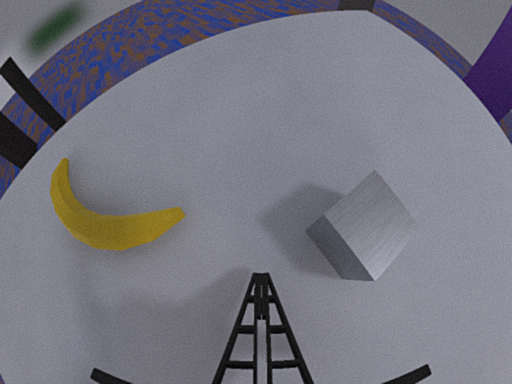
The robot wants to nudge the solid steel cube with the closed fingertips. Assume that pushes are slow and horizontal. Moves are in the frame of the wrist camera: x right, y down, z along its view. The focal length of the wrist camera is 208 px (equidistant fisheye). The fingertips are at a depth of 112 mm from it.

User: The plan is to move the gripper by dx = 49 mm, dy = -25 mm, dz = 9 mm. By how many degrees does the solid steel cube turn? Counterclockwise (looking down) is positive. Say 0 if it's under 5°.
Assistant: -16

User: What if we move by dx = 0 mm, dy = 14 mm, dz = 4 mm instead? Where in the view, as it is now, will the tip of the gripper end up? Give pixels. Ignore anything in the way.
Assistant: (260, 292)

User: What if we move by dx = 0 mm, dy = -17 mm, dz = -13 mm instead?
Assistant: (261, 253)

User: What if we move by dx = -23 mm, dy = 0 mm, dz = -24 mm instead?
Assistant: (212, 293)

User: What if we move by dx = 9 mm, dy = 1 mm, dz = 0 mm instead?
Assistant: (276, 277)
